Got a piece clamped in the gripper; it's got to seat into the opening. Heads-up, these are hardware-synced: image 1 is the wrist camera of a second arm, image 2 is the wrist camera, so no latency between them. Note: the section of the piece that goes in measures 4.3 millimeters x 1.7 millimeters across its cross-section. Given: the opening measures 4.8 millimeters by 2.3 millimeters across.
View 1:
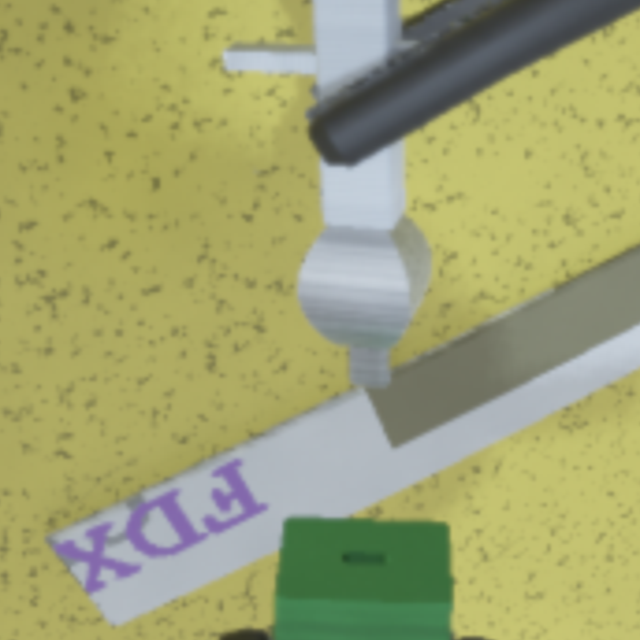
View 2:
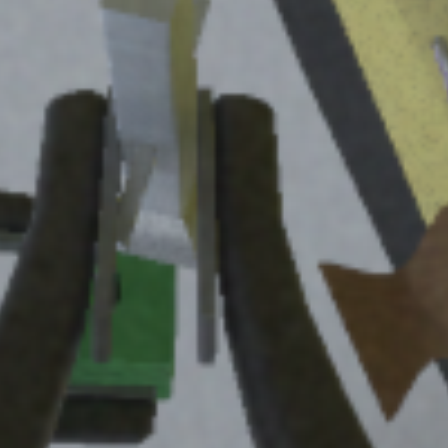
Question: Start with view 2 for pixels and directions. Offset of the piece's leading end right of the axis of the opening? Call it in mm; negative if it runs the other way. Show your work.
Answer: Tip at (170, 245), opening at (110, 287)
Gap along the axis ≈ 17.2 mm
Pushed straight in, it lands at (168, 286)
Its miss has a component of 57.3 px right
Scale that way ≈ 8.67 px/mm
Offset = 57.3 / 8.67 = 6.6 mm
=> +6.6
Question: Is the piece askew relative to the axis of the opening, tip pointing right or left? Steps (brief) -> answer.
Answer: Tip at (170, 245)
50 mm back along its center line: (151, 37)
If it were straight, that would be at (178, 67)
The difference has a component of 26.6 px left
At about 12.46 px/mm, that's 26.6 / 12.46 = 2.1 mm
Its back end leans asin(2.1 / 50) = 2° that way, so its tip points right
=> right
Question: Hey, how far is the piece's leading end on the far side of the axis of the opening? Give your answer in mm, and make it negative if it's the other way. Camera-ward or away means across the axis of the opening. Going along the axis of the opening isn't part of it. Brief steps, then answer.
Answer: View 2: tip at (170, 245), opening at (110, 287)
View 1: tip at (369, 381), opening at (365, 558)
Let g be the gap along the axis, d the offset away from view 2's camera, and s the offset to the right in view 2
s ≈ 6.6 mm
In view 2 it looks 4.2 mm out along the axis: 0.26 g + 0.96 d - 0.06 s = 4.2
In view 1 it looks 17.9 mm out along the axis: 0.82 g - 0.02 d + 0.57 s = 17.9
Solving: g = 17.2 mm, d = 0.1 mm
=> +0.1
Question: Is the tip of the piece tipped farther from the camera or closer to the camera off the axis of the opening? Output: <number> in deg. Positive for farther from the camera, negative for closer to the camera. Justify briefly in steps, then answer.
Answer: Tip at (170, 245)
50 mm back along its center line: (151, 37)
If it were straight, that would be at (178, 67)
The difference has a component of 30.2 px farther from the camera
At about 11.32 px/mm, that's 30.2 / 11.32 = 2.7 mm
Its back end leans asin(2.7 / 50) = 3° that way, so its tip points closer to the camera
=> -3
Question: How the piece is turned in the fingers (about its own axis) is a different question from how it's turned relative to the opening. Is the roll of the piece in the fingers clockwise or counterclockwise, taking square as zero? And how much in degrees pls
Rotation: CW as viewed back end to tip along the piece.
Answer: Hard to tell from this view: somewhere between 38° clockwise and 9° clockwise. A closer look or another angle would help.
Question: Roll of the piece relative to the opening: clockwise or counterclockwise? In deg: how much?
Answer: Hard to tell from this view: probably between 34° clockwise and 5° clockwise. A closer look or another angle would help.
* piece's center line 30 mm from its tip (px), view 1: (360, 100)
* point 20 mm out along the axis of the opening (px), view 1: (371, 387)
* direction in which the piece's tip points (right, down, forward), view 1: [0.05, 0.91, 0.41]
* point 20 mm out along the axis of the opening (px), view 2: (107, 238)
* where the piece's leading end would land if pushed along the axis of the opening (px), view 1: (364, 523)
